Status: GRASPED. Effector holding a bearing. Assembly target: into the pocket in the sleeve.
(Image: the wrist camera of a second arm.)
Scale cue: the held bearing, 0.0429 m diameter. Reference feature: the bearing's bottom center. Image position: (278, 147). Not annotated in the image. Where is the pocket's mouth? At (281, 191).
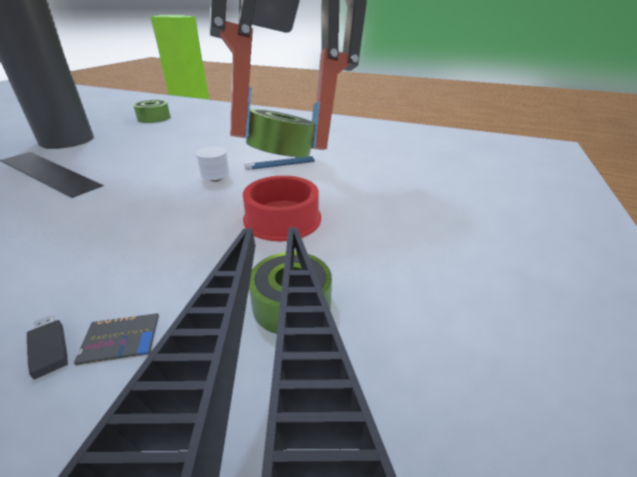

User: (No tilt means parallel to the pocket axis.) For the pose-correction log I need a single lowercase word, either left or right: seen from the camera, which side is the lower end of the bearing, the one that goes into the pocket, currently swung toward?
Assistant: left
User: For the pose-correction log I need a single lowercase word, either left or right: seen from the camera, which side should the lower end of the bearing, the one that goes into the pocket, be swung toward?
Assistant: right
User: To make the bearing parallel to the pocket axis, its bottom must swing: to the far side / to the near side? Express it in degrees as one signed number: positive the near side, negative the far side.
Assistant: -8.8
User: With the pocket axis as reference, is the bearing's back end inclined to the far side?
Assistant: yes
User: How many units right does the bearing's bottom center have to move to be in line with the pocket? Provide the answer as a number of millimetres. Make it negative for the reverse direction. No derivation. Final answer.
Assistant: 0.0
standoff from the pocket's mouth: 32.1 mm
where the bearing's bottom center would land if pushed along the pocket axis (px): (281, 191)
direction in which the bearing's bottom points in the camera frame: [-0.21, 0.88, 0.42]
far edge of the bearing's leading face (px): (277, 141)
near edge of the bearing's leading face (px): (280, 155)
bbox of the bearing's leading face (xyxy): [245, 139, 310, 157]
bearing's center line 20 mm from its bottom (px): (283, 116)
